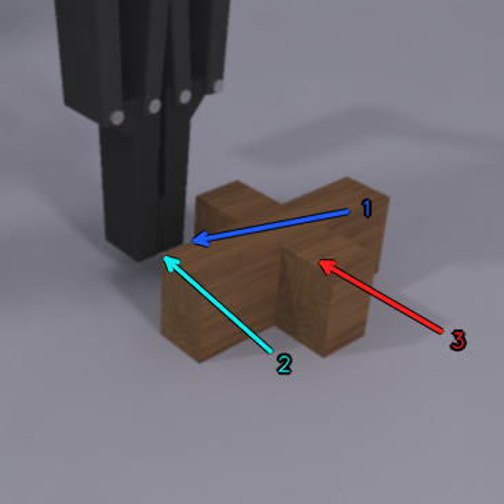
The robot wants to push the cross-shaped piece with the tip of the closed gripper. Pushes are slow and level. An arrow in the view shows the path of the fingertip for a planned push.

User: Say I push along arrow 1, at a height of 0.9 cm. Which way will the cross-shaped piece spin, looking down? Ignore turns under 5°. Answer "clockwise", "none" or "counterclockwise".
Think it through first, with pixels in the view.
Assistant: The push goes from (347, 211) to (195, 240).
In the view, it goes mostly left.
The center of mass is at (278, 264). Projected to the push's height, it's at (276, 280).
The push's line passes above the center of mass.
Pushing left, above the center of mass, turns it counterclockwise.
Answer: counterclockwise
